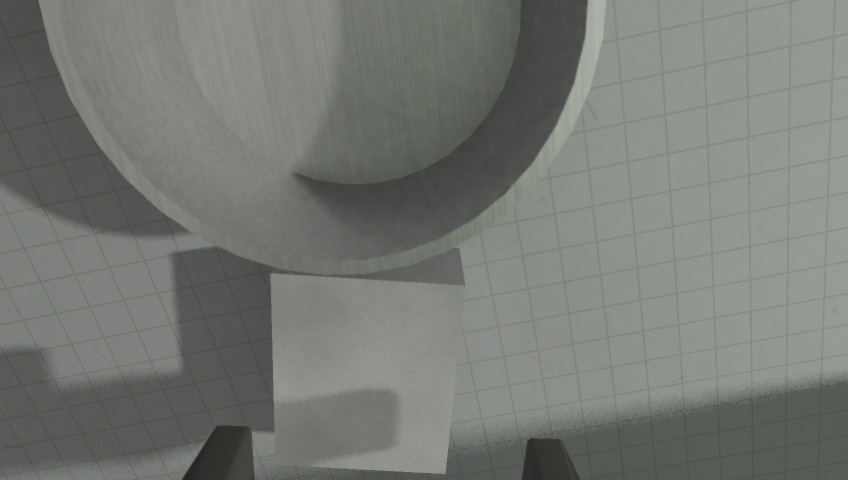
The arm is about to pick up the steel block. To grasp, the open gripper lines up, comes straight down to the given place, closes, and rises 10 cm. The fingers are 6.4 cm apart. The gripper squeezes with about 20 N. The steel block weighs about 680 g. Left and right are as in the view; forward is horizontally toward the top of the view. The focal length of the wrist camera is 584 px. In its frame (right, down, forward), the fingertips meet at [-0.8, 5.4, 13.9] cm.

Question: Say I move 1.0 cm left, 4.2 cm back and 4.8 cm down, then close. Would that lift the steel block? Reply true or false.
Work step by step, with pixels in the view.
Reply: Open fingertips: [274, 457] and [462, 464]
Their height above the table: 0.8 cm
Way in: clear.
Between the pads: nothing. They close 0.4 cm to the side of it.
Answer: false

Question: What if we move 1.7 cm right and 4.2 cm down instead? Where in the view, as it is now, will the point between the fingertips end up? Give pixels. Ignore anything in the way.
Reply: [450, 367]

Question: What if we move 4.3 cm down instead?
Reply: [396, 364]

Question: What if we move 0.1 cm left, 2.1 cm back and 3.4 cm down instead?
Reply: [393, 439]

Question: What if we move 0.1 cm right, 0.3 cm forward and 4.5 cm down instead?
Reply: [401, 352]
